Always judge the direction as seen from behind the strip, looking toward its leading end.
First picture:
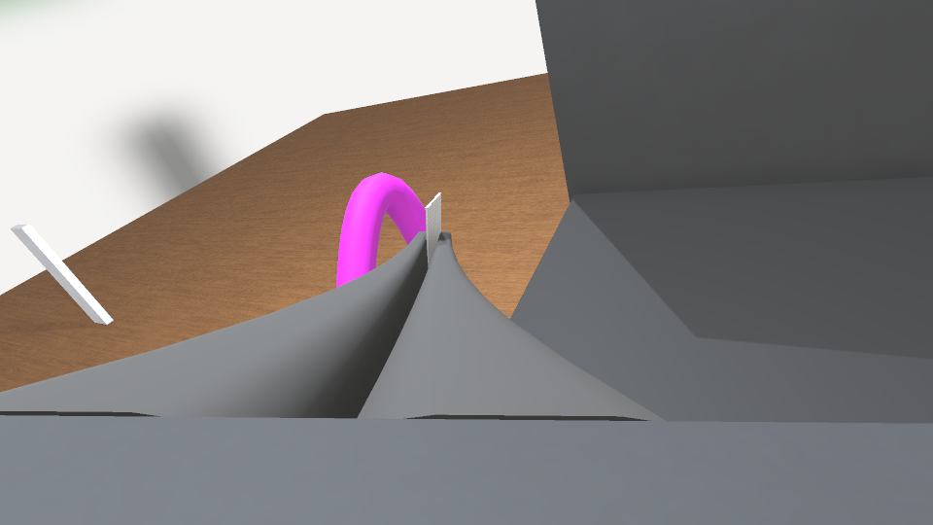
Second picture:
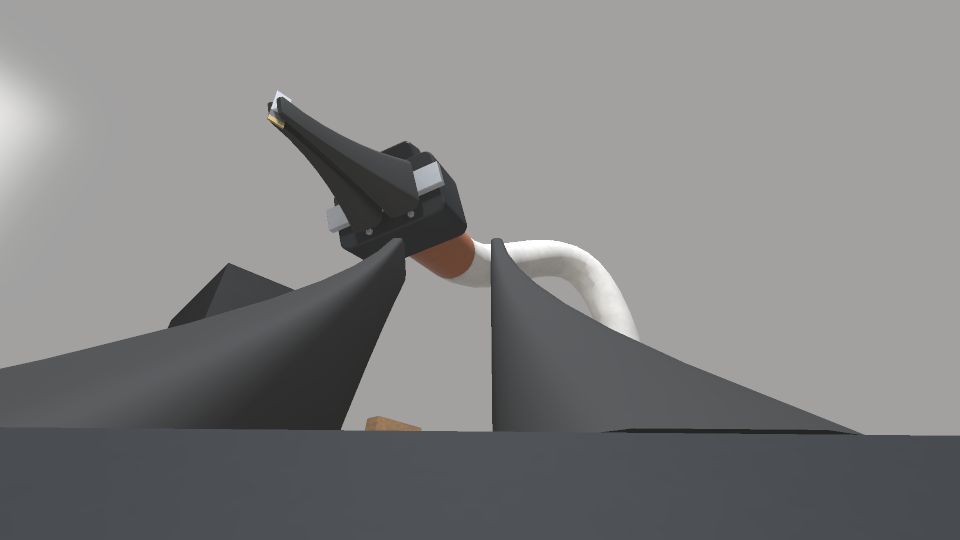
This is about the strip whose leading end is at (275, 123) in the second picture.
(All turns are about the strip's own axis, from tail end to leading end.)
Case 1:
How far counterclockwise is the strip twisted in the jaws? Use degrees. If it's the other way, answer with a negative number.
-22
